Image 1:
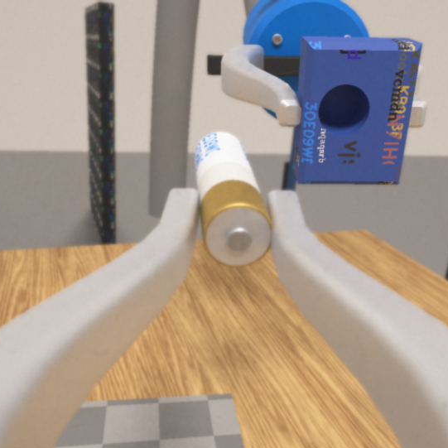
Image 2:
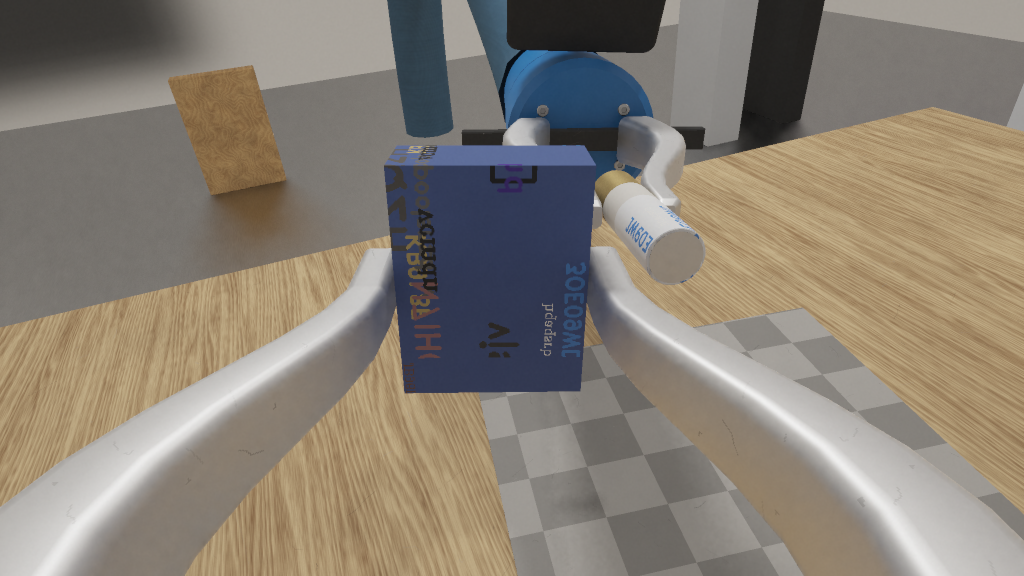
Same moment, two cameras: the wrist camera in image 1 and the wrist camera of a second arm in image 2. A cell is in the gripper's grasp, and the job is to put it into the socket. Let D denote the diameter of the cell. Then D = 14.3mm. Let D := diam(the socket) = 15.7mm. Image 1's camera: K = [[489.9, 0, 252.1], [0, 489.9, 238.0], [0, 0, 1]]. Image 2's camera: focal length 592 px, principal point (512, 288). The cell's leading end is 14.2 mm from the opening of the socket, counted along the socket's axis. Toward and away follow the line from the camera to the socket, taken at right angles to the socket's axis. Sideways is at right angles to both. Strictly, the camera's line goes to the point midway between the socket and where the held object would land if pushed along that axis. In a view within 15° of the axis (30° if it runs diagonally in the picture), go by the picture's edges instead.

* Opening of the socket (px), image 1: (344, 110)
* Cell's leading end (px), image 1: (219, 156)
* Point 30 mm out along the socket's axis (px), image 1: (367, 139)
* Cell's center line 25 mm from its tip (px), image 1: (227, 189)
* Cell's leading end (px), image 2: (676, 257)
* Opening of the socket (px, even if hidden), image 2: (514, 241)
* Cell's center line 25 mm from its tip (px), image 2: (640, 220)
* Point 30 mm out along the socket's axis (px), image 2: (510, 195)
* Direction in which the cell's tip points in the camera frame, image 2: [0.13, 0.44, -0.89]
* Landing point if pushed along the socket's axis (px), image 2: (695, 285)
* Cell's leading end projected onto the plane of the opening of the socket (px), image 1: (221, 141)
